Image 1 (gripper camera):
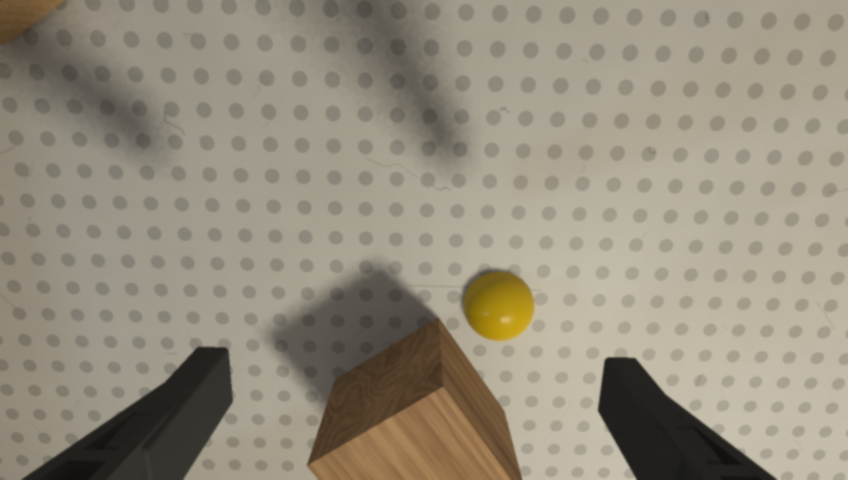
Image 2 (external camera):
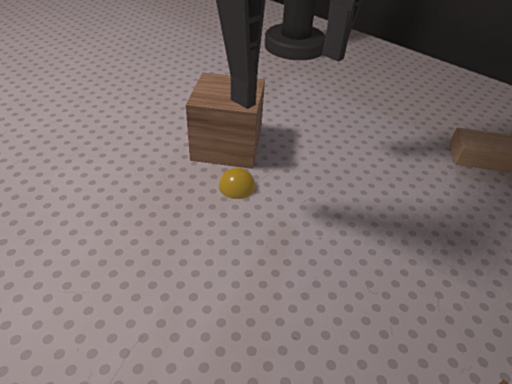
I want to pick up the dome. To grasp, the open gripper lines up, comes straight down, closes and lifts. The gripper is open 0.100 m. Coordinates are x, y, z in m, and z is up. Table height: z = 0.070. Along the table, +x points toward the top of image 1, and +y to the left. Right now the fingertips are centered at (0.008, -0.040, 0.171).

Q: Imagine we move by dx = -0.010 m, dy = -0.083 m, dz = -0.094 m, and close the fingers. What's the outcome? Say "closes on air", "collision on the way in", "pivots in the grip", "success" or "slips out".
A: collision on the way in

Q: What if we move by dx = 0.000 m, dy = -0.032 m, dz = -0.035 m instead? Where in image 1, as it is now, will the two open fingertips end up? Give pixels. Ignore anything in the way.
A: (365, 320) and (659, 328)

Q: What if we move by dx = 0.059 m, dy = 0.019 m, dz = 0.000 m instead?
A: (126, 155) and (542, 166)

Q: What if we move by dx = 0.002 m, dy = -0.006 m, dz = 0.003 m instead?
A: (250, 375) and (629, 385)

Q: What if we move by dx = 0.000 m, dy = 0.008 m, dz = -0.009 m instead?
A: (216, 358) and (562, 367)
